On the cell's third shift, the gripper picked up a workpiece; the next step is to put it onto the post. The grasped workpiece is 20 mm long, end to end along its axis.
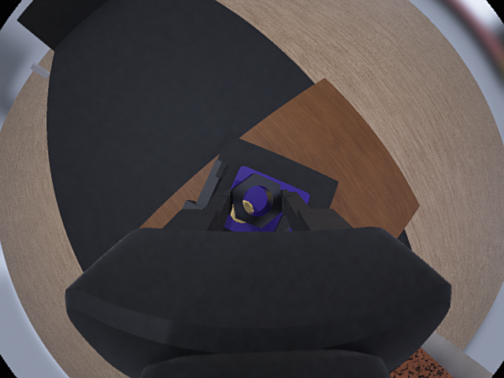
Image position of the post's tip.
[241, 211]
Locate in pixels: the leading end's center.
[253, 198]
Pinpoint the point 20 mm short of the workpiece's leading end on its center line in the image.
[258, 201]
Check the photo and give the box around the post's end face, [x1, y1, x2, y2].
[230, 201, 252, 222]
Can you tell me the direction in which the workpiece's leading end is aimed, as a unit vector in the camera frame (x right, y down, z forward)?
[-0.17, -0.05, 0.98]
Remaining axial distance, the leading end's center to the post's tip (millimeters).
Unclear from nearly end-on: probably 10 to 30 mm. A look from the side would settle it.
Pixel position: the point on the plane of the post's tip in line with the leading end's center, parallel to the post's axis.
[253, 199]
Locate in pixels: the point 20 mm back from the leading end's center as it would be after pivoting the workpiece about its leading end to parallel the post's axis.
[253, 198]
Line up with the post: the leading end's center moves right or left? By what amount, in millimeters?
Left, 12.6 mm
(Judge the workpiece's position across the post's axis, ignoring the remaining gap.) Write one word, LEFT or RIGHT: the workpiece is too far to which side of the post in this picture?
RIGHT
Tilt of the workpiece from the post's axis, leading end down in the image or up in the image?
Up
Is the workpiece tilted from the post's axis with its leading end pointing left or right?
Left
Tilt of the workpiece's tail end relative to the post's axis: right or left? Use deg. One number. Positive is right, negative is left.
10
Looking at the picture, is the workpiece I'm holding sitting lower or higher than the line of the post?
higher
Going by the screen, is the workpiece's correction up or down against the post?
The correction is down on the screen.
